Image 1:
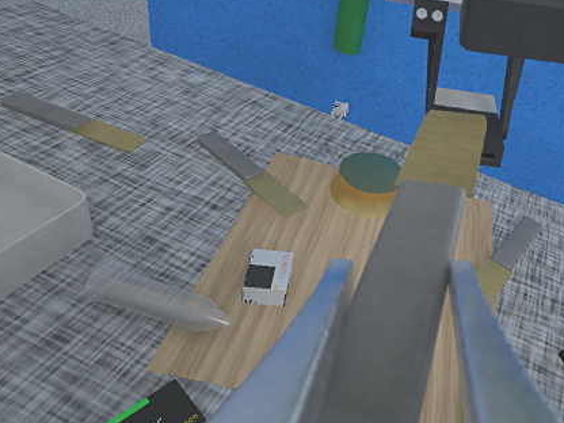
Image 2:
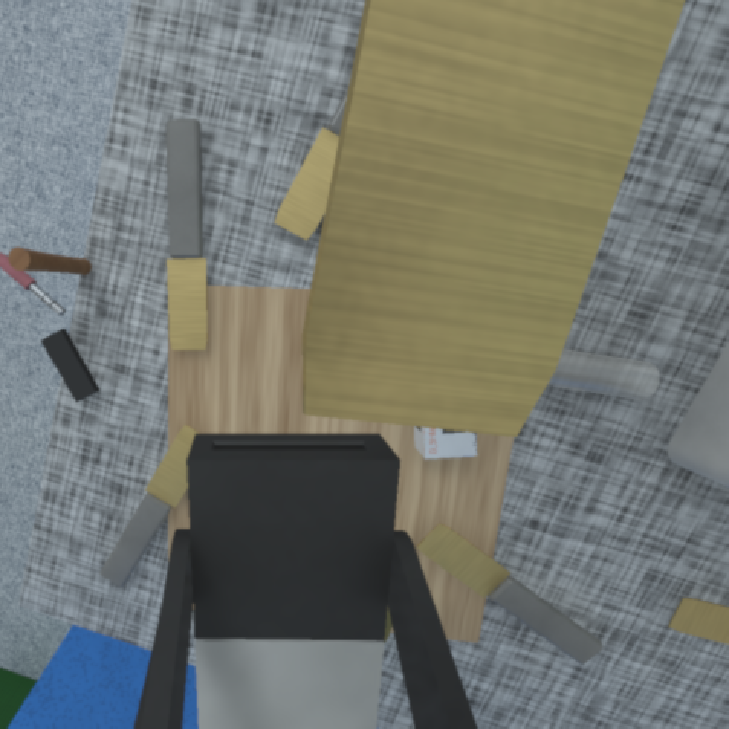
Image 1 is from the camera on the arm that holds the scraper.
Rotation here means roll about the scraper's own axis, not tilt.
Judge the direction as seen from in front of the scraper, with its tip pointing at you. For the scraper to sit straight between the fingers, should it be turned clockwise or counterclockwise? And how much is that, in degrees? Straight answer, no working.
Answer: 0 degrees
